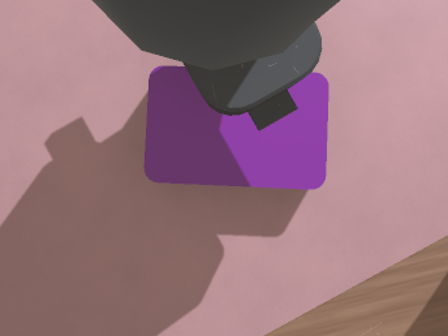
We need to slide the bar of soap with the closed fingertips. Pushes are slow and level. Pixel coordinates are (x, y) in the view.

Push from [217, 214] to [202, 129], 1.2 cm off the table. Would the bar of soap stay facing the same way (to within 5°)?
No.
